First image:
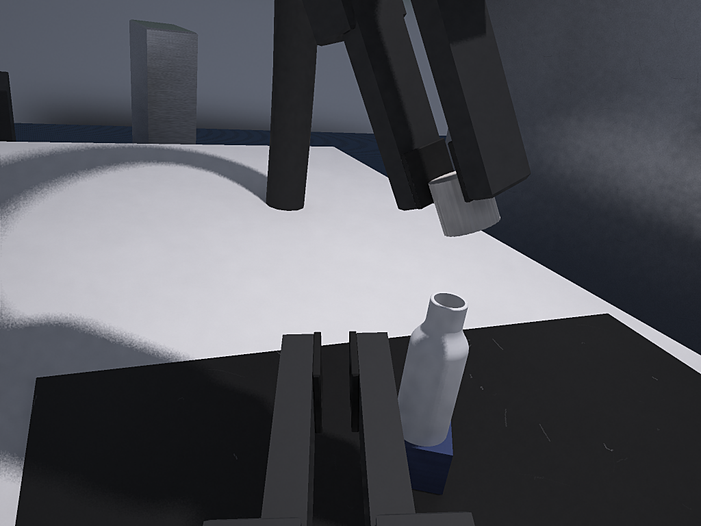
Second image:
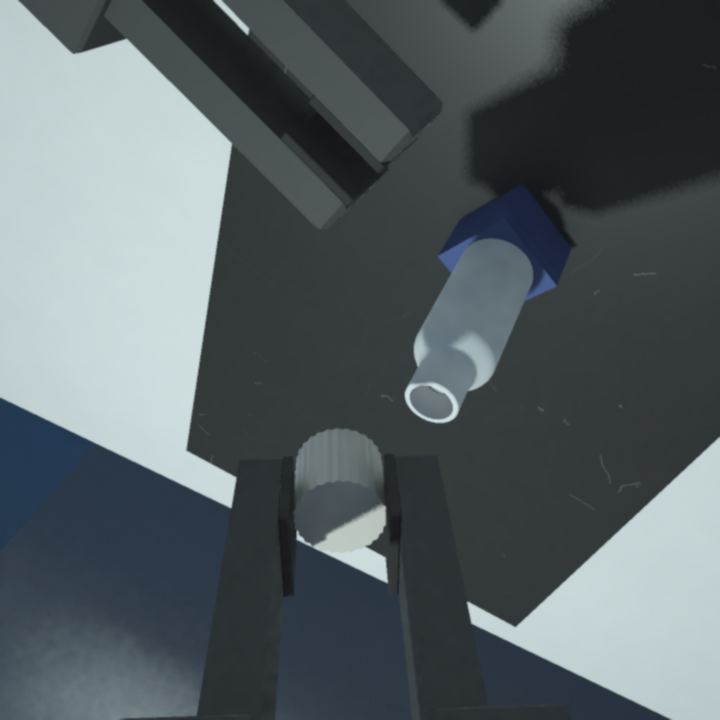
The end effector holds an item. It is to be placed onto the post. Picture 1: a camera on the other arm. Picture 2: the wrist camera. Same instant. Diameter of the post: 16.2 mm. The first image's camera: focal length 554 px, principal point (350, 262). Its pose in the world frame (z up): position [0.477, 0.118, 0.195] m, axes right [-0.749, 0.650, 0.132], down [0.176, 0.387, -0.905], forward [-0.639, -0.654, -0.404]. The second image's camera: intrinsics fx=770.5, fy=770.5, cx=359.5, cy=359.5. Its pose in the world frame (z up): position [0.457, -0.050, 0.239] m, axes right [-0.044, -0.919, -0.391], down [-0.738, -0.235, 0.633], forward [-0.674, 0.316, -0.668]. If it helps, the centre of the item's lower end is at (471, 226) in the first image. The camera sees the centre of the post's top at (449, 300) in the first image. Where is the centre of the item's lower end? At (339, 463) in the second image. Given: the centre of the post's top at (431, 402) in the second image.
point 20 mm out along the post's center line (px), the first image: (459, 257)
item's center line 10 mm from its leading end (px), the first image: (464, 200)
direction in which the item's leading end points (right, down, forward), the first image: [0.33, 0.92, 0.22]
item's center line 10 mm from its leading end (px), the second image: (339, 489)
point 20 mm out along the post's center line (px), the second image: (406, 452)
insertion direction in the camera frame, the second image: [0.39, -0.63, 0.67]
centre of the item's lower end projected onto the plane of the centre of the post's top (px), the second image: (396, 362)
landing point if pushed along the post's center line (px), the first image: (450, 318)

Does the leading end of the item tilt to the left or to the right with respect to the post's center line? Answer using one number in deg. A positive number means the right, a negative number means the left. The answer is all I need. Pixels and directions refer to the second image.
-19

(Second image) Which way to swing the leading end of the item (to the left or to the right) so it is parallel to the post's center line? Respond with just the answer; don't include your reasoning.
right

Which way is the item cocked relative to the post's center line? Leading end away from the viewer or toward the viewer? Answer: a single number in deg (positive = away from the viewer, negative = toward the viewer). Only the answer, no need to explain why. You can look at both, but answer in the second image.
22

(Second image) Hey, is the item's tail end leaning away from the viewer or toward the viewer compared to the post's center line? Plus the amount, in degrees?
22° toward

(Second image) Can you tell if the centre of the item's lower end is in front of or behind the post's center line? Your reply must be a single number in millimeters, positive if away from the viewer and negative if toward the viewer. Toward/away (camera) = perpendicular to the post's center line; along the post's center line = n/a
-8.2

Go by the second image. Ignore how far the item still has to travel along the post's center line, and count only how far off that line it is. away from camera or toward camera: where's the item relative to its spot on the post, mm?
toward camera, 8.2 mm

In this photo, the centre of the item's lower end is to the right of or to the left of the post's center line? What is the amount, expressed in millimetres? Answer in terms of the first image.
1.9 mm right

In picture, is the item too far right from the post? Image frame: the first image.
Yes

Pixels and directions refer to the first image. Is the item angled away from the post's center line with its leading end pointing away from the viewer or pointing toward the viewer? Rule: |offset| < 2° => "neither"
toward

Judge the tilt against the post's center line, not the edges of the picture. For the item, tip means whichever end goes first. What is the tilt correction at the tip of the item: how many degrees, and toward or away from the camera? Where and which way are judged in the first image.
3° away from the camera
